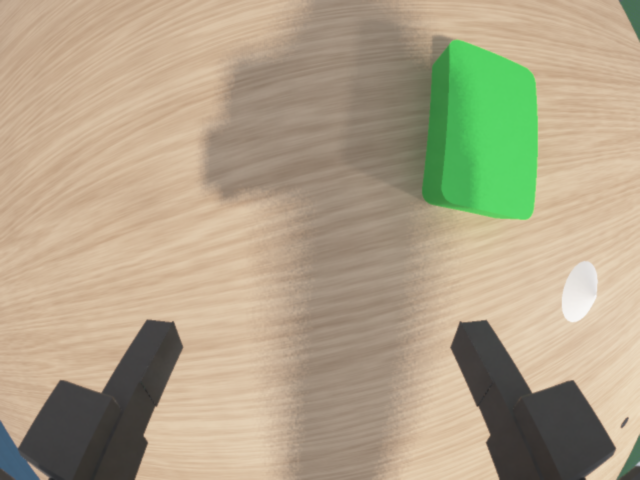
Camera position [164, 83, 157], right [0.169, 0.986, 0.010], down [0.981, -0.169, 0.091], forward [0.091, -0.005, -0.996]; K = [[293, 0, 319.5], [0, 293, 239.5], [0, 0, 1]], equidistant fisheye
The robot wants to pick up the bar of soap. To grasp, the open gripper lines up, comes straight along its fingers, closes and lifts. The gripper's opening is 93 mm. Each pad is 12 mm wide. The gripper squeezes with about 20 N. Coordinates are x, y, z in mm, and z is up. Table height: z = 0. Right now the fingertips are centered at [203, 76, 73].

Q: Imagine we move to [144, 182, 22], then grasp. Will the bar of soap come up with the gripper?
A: Yes.

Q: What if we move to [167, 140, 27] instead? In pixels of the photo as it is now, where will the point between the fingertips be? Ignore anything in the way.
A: [436, 200]
